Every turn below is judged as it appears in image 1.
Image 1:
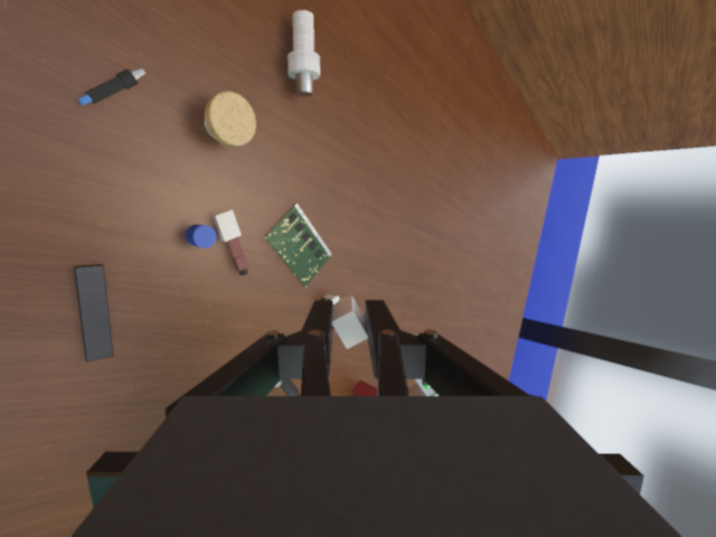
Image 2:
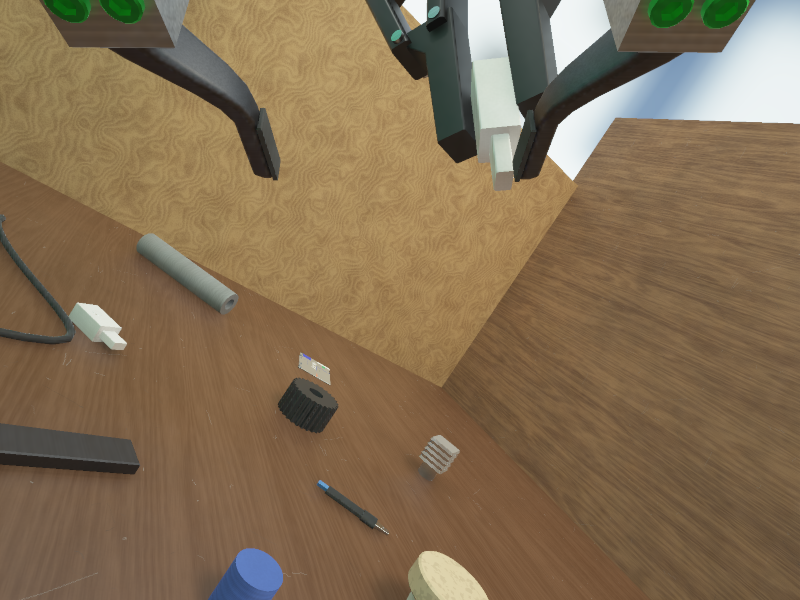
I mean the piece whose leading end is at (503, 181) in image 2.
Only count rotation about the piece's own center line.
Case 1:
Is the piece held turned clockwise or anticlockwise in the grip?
Anticlockwise
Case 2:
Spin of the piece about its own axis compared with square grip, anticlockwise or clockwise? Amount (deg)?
Anticlockwise, 28°
